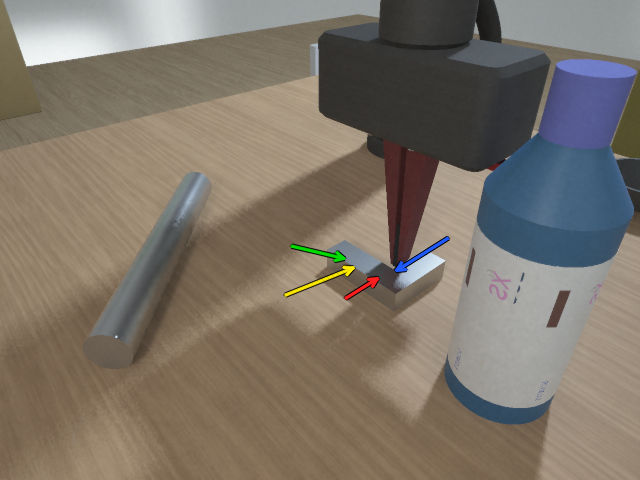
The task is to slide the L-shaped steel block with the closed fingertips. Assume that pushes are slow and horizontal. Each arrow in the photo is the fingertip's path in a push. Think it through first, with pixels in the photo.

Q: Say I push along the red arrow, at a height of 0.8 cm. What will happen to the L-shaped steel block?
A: Center of mass: [385, 273]
Path: [346, 298] to [377, 278]
Looking along the push, its line passes 0.1 cm left of the center of mass.
That leaves almost no lever to turn it.
Answer: It slides along with almost no turn.
